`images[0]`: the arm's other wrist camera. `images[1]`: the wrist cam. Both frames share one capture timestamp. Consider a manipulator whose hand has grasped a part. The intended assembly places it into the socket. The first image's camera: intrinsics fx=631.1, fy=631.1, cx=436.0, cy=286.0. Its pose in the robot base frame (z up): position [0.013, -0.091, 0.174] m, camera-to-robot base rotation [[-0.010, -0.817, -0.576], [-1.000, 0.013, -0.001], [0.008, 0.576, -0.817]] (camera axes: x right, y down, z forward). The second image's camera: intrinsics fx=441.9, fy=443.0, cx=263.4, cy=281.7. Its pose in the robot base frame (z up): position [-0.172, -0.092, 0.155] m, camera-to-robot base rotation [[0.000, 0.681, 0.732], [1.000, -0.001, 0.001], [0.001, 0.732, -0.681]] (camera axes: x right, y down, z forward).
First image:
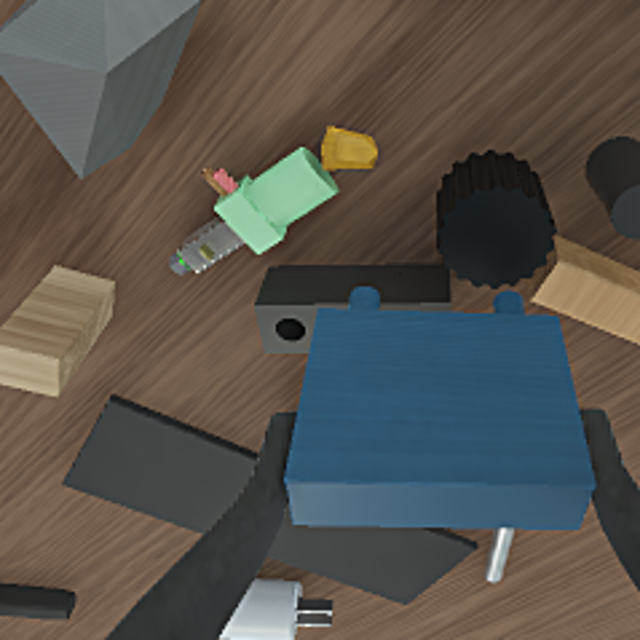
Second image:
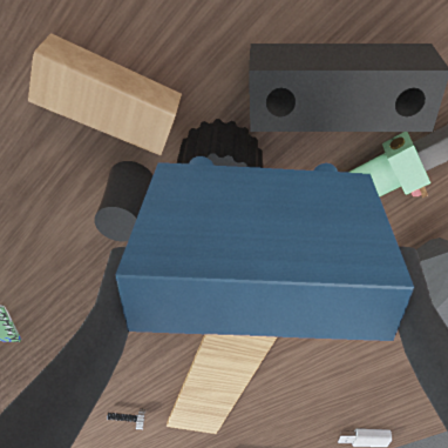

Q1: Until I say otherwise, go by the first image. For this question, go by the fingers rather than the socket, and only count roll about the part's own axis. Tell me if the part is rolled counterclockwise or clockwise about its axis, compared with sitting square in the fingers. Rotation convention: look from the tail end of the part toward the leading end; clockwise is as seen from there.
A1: Clockwise
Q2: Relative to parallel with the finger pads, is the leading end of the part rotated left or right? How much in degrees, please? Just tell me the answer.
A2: 0°
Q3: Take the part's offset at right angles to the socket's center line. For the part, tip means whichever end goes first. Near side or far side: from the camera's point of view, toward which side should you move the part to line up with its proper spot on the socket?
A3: Far side
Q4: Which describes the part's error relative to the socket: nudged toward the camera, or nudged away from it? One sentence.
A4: It's nudged toward the camera.
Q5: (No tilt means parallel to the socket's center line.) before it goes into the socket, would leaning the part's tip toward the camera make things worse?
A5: yes
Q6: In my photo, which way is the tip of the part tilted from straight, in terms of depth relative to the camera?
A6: Toward the camera
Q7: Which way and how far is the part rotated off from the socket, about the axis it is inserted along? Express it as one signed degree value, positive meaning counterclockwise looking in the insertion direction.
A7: -3°
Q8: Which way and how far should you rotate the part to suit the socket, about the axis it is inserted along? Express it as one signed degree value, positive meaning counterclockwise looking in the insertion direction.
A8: +3°
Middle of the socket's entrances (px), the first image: (355, 329)
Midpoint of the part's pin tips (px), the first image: (436, 298)
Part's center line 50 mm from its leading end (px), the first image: (438, 449)
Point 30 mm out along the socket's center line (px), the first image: (344, 399)
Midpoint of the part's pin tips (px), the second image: (263, 170)
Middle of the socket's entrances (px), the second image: (345, 102)
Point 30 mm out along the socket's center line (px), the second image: (360, 154)
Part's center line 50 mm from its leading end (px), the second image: (264, 270)
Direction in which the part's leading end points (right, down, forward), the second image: [0.00, -0.66, 0.75]
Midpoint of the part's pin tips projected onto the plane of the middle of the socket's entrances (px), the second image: (263, 155)
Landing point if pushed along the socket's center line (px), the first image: (436, 279)
